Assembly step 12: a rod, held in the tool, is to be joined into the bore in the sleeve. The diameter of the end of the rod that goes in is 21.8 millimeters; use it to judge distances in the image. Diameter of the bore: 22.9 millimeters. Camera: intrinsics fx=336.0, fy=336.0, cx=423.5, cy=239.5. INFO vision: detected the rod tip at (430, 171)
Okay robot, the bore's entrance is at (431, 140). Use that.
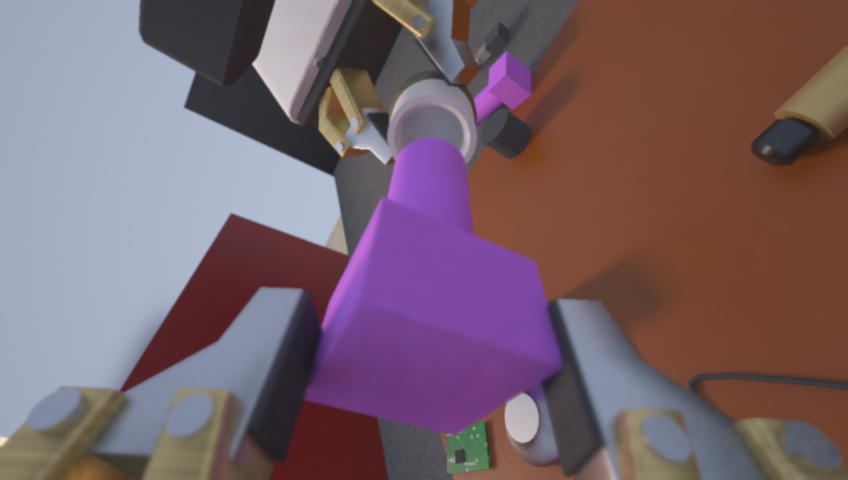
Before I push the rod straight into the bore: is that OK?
Yes. It's lined up and straight, so slide it straight in.
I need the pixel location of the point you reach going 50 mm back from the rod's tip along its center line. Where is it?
(423, 302)
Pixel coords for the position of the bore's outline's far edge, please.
(430, 169)
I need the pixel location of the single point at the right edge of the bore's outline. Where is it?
(464, 142)
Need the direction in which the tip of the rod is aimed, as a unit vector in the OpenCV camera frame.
[0.04, -0.65, 0.76]
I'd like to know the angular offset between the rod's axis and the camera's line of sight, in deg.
29.4°
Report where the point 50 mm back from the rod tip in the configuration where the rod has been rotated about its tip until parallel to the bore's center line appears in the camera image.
(423, 302)
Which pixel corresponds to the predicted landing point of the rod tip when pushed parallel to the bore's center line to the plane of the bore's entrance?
(431, 140)
